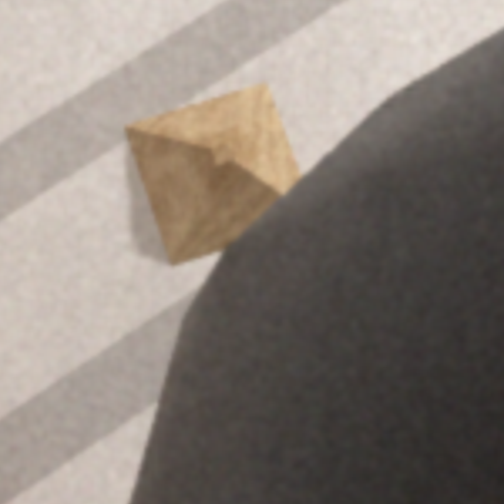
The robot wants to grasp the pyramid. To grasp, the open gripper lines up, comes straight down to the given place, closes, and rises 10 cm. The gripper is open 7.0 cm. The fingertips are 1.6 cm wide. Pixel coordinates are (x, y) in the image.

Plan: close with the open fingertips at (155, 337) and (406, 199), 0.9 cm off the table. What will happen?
The fingers miss it, and close on air.
